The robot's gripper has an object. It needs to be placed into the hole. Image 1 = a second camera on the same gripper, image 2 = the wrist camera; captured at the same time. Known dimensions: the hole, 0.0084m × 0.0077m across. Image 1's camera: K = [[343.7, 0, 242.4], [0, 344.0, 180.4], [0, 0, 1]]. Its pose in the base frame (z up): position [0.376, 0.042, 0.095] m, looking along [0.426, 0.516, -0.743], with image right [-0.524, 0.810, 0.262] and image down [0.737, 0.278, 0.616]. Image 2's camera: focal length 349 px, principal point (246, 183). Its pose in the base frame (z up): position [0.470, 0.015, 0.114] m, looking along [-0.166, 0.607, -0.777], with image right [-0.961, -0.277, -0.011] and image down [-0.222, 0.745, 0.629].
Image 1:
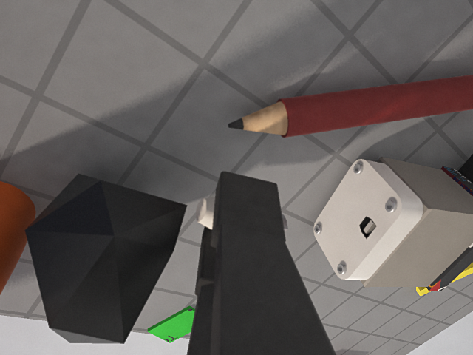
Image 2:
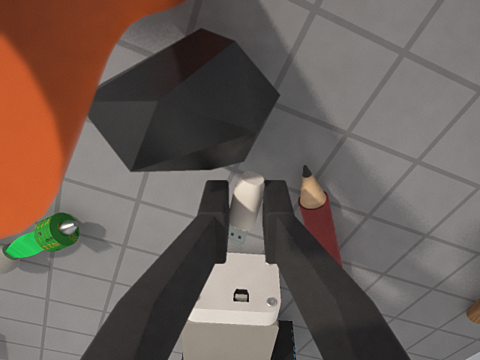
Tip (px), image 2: (236, 238)

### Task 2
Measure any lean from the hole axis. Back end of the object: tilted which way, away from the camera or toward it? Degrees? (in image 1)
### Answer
Toward the camera, 4°

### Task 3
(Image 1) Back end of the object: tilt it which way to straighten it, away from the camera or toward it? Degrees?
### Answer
Away from the camera, 4°
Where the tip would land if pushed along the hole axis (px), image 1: (358, 232)
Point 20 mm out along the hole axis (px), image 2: (244, 272)
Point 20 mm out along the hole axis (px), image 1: (332, 223)
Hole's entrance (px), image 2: (241, 295)
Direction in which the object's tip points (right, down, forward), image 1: [0.85, 0.21, 0.48]

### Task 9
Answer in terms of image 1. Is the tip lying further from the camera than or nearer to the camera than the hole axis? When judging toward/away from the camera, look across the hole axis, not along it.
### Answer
Further

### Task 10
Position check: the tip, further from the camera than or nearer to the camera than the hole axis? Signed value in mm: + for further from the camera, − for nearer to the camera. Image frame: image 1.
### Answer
5.0

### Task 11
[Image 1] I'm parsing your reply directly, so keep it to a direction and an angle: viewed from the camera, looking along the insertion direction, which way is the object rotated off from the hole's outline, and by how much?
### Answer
clockwise 19°

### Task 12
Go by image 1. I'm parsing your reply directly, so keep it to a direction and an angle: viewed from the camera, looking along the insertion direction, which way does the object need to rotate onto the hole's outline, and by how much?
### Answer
counterclockwise 19°

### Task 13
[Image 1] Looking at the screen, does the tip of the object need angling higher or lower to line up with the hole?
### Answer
Higher

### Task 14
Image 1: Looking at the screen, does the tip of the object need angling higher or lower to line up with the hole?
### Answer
Higher
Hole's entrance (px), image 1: (367, 226)
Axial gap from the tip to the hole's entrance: 42.5 mm
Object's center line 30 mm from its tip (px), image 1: (217, 213)
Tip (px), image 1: (281, 225)
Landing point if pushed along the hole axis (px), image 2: (231, 291)
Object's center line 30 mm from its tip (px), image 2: (249, 190)

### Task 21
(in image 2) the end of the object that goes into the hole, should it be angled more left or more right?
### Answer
right

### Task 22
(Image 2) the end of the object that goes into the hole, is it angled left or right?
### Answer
left

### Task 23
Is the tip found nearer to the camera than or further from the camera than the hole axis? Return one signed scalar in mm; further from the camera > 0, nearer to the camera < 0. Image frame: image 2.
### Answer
1.4

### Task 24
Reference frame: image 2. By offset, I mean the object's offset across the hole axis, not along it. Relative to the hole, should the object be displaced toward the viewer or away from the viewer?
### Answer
Toward the viewer
